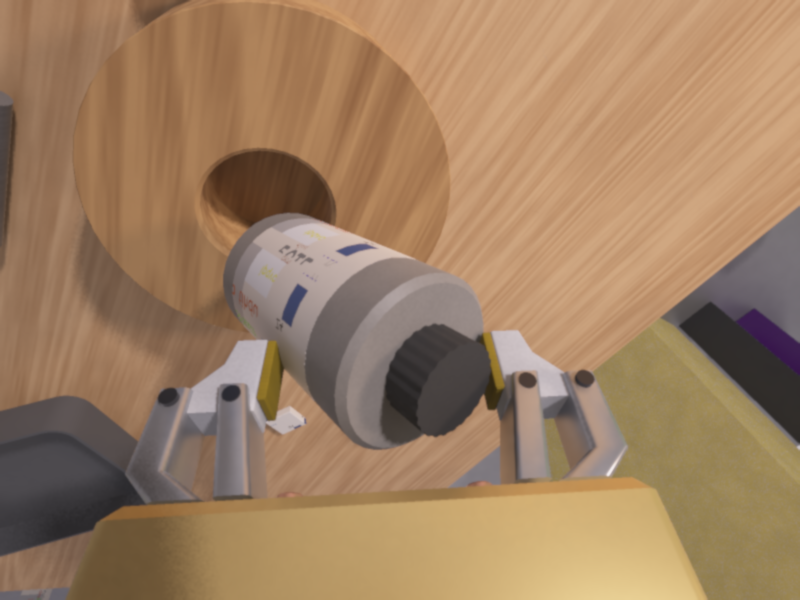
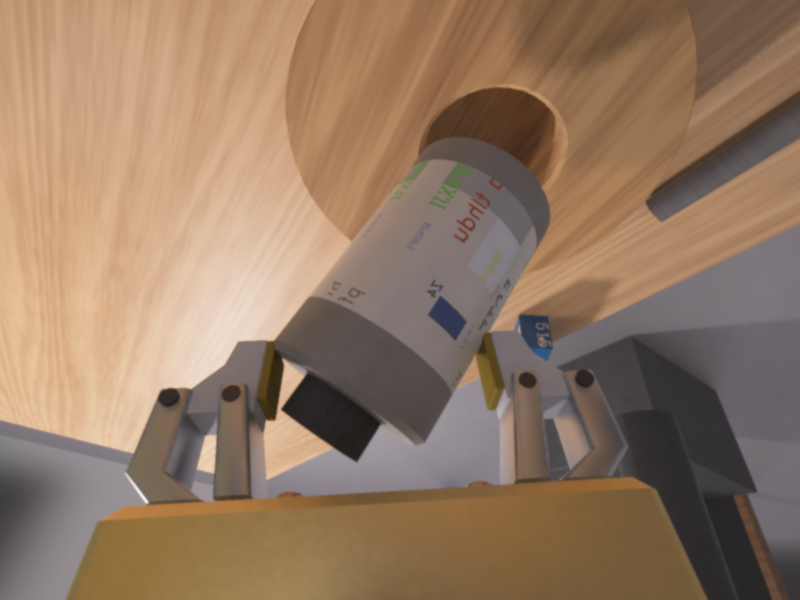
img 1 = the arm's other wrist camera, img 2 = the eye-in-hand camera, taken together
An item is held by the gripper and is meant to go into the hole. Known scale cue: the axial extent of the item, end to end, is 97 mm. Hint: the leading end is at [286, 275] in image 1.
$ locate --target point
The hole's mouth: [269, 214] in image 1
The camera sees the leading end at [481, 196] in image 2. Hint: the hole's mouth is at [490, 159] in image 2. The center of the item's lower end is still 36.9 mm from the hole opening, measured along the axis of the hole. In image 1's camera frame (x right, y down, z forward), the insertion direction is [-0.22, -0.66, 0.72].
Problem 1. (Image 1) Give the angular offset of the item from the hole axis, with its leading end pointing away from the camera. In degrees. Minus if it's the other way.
+20
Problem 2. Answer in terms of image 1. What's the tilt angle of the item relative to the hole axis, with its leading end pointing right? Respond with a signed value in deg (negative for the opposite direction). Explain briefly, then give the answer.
Leading end at [286, 275]
50 mm back along its center line: [352, 319]
If it were straight, that would be at [289, 369]
The difference has a component of 61.4 px right
At about 3.11 px/mm, that's 61.4 / 3.11 = 19.7 mm
Its back end leans asin(19.7 / 50) = 23° that way, so its leading end points left
So: -23
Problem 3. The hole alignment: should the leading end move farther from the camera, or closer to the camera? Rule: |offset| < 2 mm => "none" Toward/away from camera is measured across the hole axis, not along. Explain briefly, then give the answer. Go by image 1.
Image 1: leading end at [286, 275], hole at [269, 214]
Image 2: leading end at [481, 196], hole at [490, 159]
Let g be the gap along the axis, d the offset away from image 1's camera, and s the offset to the right in image 1
s ≈ 7.4 mm
In image 1 it looks 24.0 mm out along the axis: 0.49 g + 0.87 d - 0.03 s = 24.0
In image 2 it looks 12.0 mm out along the axis: 0.54 g - 0.77 d - 0.35 s = 12.0
Solving: g = 37.0 mm, d = 7.0 mm
So: closer
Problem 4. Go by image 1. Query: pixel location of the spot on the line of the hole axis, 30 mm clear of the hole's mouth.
[268, 251]
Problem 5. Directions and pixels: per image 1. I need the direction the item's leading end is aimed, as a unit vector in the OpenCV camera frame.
[-0.63, -0.34, 0.70]
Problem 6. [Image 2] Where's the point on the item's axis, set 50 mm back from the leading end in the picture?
[407, 304]
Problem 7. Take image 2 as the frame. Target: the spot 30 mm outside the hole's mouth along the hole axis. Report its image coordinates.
[493, 203]
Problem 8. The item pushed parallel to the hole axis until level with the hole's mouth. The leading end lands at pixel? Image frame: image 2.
[479, 140]
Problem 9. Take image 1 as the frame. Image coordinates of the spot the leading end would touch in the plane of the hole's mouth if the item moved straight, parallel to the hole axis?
[285, 228]
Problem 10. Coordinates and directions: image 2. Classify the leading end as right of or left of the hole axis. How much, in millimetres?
left, 4.0 mm
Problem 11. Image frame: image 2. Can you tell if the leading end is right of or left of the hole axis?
left
